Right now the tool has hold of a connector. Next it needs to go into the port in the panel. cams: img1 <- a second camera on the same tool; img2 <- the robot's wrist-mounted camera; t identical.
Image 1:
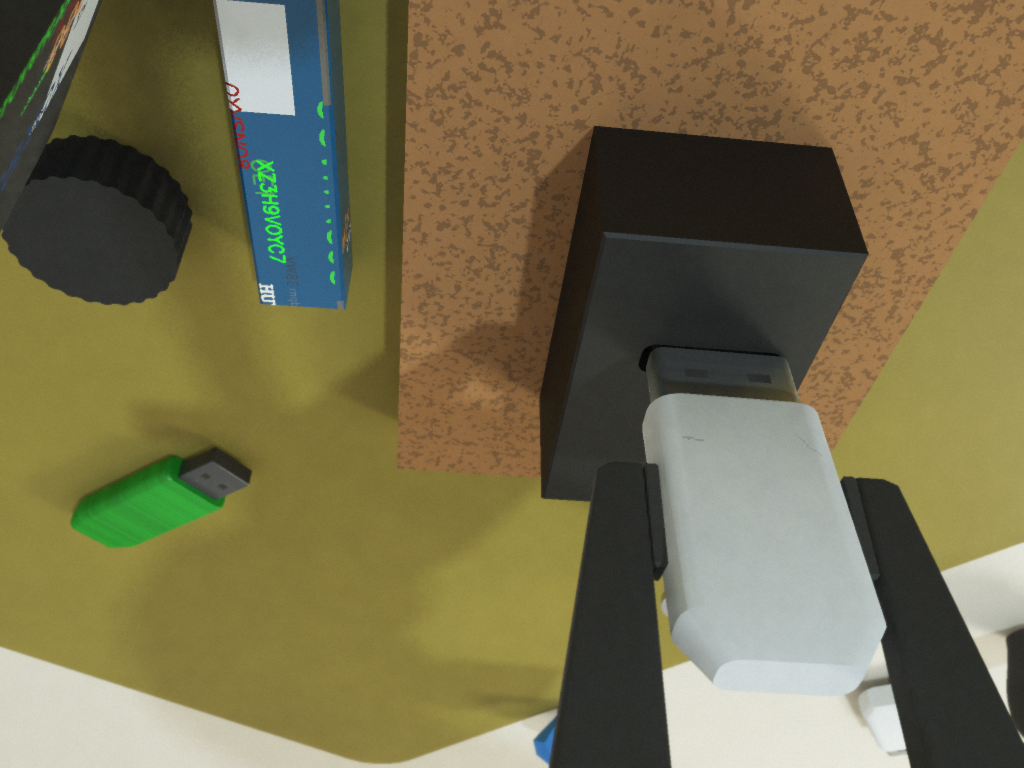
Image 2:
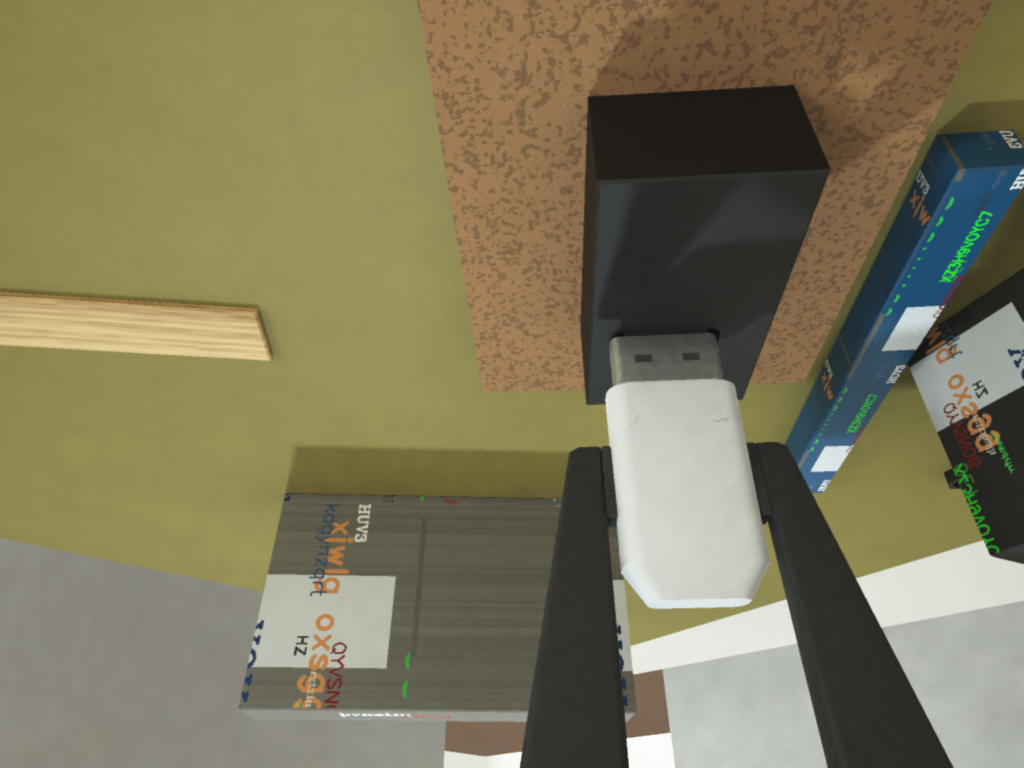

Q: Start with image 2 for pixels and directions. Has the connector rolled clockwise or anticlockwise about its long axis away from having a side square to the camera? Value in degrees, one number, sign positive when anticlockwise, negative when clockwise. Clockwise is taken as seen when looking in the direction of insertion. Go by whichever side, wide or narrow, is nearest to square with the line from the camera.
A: -12
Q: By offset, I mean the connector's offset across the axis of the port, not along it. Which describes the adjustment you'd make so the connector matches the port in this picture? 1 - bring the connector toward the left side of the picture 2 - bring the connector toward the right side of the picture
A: 2
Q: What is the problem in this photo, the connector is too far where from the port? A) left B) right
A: A
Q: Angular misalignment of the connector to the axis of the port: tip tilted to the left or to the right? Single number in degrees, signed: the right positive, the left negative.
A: 1
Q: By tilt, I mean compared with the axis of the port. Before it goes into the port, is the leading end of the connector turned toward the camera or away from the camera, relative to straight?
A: toward
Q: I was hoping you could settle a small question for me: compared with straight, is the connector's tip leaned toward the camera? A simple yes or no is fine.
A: Yes
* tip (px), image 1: (716, 365)
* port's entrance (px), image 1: (709, 362)
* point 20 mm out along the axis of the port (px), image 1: (728, 469)
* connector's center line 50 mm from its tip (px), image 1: (783, 655)
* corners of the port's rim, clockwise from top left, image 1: (644, 343), (785, 354), (772, 381), (636, 371)
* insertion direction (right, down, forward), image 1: [0.00, -0.76, 0.64]
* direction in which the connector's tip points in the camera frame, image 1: [0.00, -0.69, 0.72]
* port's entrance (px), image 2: (666, 340)
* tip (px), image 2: (661, 342)
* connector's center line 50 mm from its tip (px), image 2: (696, 585)
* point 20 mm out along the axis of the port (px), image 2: (679, 420)
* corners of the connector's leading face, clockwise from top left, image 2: (610, 336), (717, 331), (711, 348), (608, 352)
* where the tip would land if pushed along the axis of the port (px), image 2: (661, 340)
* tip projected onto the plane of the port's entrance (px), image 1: (716, 363)
